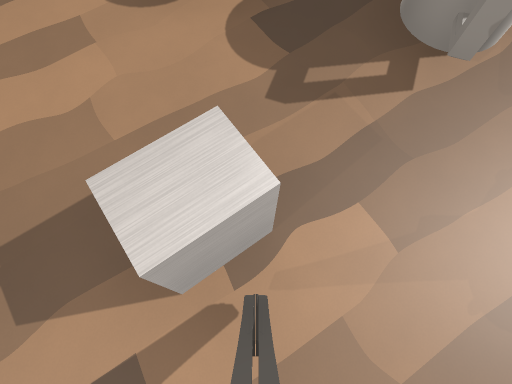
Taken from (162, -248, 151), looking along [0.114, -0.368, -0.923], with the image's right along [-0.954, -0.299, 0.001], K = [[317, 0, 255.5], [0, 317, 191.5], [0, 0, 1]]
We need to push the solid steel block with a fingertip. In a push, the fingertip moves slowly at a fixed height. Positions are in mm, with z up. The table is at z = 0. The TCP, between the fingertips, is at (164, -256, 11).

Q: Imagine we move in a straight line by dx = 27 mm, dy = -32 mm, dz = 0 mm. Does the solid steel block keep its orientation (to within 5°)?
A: No.

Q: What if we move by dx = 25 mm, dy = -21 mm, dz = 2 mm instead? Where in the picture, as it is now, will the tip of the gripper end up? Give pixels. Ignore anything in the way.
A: (216, 235)
